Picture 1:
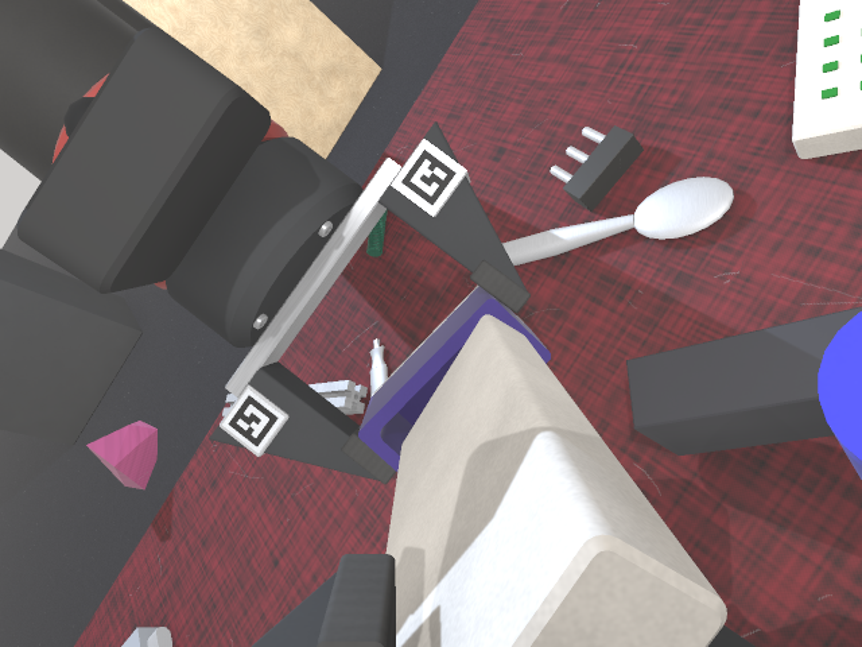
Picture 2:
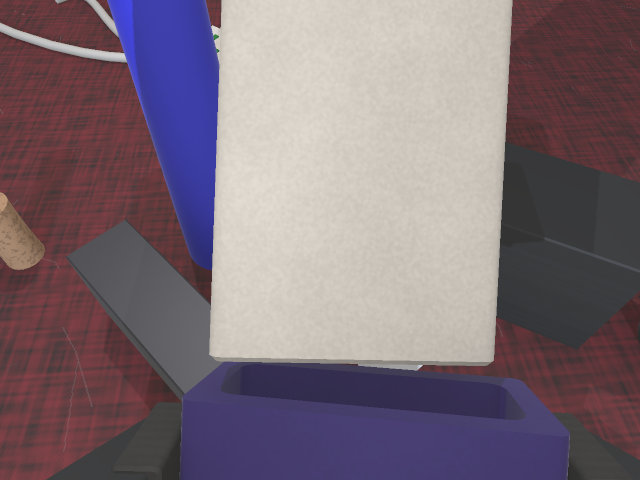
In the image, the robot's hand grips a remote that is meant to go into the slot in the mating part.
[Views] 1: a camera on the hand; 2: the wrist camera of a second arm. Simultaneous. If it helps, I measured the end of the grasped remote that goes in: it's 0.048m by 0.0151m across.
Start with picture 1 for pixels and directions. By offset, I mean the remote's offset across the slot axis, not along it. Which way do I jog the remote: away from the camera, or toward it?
away
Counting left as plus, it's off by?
-2.9 mm
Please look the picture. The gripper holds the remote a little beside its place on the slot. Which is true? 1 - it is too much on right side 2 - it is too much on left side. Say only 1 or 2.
1
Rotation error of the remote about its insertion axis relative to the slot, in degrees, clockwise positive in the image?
-12
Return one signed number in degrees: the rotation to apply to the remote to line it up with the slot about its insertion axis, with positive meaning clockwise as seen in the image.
12
